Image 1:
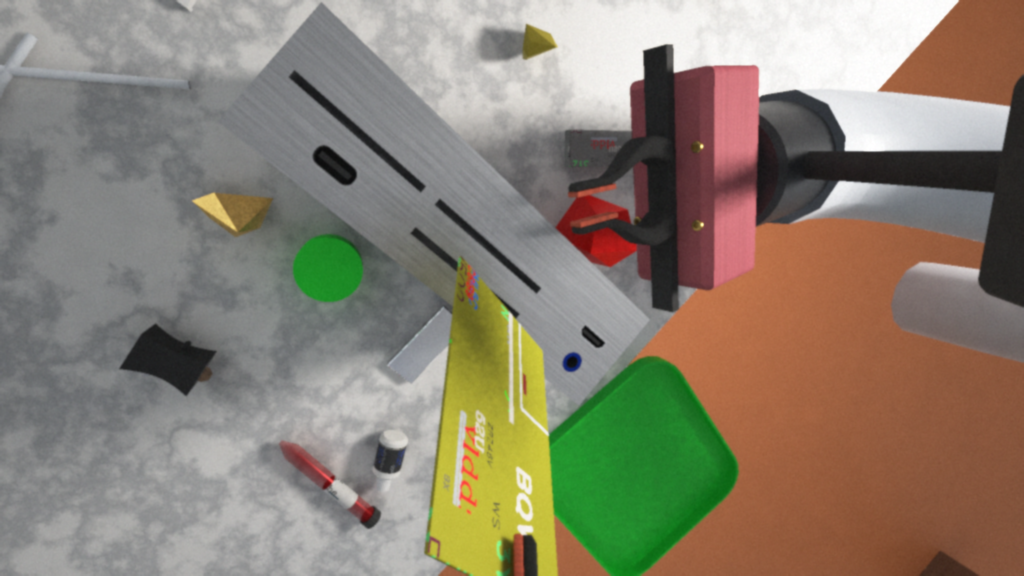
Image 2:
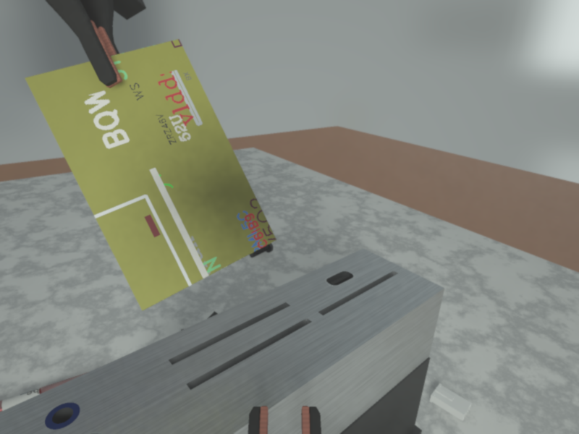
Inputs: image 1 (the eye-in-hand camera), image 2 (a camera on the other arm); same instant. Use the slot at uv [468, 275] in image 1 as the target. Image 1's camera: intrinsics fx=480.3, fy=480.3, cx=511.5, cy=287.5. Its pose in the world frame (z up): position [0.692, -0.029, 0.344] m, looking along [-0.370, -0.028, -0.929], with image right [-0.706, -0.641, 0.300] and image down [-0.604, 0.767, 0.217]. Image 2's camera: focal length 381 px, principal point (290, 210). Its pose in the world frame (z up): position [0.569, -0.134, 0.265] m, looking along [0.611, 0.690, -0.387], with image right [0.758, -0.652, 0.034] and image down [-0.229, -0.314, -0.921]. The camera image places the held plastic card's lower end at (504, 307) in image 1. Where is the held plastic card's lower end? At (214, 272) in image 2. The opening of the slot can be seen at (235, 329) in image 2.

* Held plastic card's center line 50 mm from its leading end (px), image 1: (503, 439)
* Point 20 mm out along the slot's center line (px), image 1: (480, 286)
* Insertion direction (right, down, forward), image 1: [-0.30, -0.22, 0.93]
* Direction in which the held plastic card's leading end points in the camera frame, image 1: [-0.01, -0.68, 0.73]
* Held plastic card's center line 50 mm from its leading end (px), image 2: (153, 148)
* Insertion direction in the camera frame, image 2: [-0.03, 0.92, 0.39]
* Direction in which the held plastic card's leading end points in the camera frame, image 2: [0.43, 0.90, 0.04]
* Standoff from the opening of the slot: 30.4 mm
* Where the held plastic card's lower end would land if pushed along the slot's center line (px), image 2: (217, 338)
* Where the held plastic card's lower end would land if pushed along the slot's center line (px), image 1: (483, 288)
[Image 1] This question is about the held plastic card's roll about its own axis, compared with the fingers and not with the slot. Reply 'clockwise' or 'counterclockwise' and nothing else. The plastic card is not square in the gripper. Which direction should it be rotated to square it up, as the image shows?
clockwise
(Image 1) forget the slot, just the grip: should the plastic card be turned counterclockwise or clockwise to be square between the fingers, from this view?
clockwise
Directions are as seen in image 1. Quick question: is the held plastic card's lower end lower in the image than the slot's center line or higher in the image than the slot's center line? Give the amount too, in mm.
Lower, 5.7 mm
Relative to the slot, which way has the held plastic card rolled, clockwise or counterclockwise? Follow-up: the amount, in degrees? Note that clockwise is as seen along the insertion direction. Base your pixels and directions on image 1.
Clockwise, 12 degrees
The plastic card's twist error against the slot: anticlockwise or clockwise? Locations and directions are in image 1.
The twist error is clockwise.
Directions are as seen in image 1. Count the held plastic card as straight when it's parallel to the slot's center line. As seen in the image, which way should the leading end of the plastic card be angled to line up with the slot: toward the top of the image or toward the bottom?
bottom
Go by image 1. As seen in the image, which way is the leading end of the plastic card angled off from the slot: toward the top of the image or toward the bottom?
top
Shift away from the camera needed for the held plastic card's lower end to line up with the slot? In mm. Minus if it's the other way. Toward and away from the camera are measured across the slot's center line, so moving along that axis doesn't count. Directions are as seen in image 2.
+4.2
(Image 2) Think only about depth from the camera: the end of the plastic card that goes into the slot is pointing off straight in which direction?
Toward the camera
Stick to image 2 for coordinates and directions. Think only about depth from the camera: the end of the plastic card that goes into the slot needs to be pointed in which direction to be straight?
Away from the camera
